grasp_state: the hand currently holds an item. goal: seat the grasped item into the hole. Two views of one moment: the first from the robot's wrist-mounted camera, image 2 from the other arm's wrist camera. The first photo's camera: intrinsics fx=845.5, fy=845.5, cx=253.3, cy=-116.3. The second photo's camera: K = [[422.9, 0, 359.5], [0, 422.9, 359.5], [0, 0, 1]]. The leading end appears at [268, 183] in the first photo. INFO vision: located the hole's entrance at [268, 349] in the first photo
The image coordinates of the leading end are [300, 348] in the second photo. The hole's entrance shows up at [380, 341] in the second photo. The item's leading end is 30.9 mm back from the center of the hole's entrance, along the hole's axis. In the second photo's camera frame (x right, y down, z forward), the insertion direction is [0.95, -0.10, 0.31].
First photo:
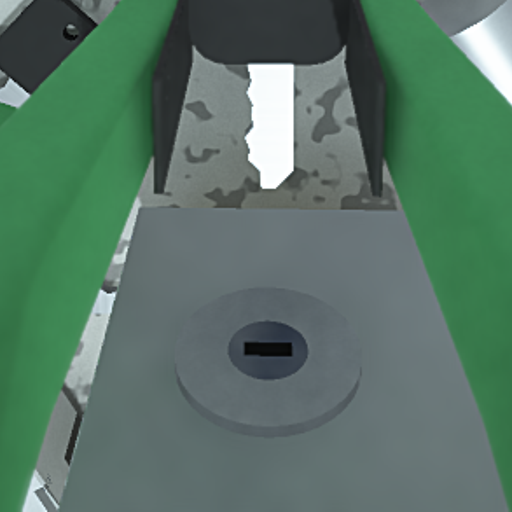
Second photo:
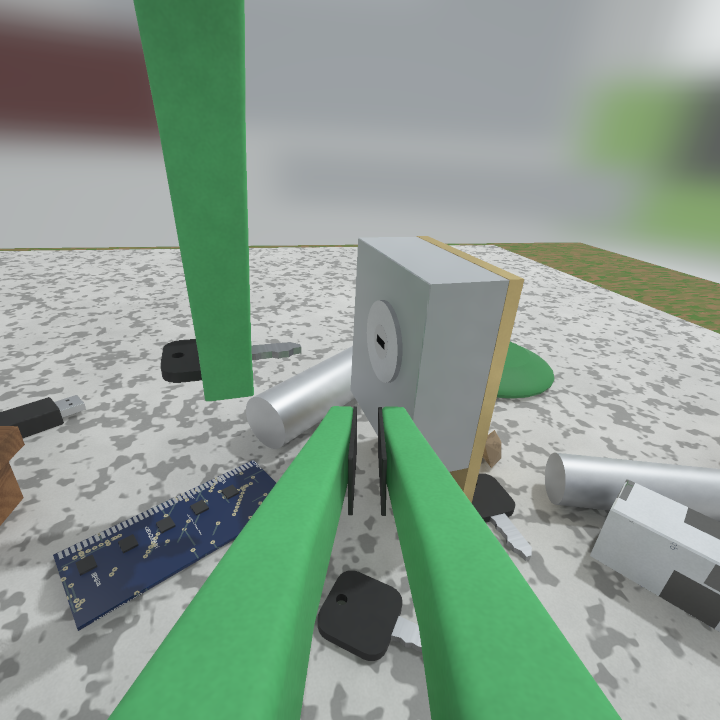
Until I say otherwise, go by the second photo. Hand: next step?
It's lined up and straight, so push it straight in.
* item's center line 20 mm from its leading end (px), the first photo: [269, 67]
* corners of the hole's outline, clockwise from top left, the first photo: [244, 342], [292, 342], [292, 356], [243, 356]
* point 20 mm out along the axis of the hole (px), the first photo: [268, 243]
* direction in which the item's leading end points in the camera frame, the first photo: [0.00, 0.98, 0.20]
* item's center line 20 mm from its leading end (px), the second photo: [243, 354]
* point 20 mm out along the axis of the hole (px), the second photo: [330, 346]
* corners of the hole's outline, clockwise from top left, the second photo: [377, 333], [385, 342], [384, 350], [376, 341]
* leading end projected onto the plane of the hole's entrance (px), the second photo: [380, 341]
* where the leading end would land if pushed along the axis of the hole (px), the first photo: [267, 350]

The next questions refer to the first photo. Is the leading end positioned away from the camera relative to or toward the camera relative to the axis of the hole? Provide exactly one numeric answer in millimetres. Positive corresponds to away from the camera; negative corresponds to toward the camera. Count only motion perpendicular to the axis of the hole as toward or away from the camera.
-0.3

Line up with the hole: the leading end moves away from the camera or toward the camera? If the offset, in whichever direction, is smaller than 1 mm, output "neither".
neither
